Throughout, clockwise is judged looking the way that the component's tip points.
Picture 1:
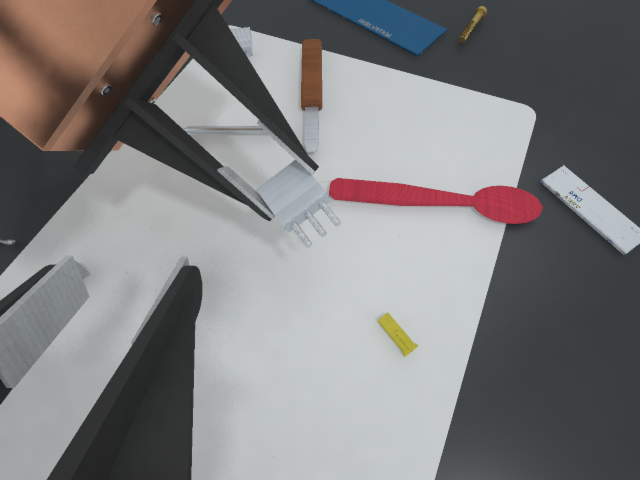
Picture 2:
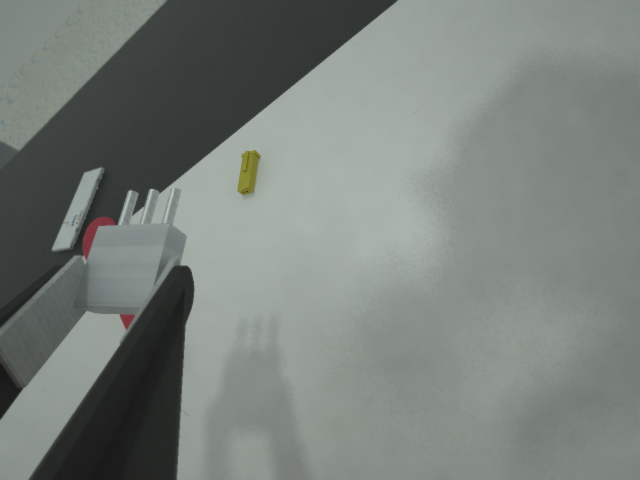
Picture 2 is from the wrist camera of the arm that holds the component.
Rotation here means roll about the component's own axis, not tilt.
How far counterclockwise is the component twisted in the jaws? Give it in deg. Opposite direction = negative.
14
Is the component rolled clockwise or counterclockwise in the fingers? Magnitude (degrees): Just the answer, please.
Counterclockwise, 14°
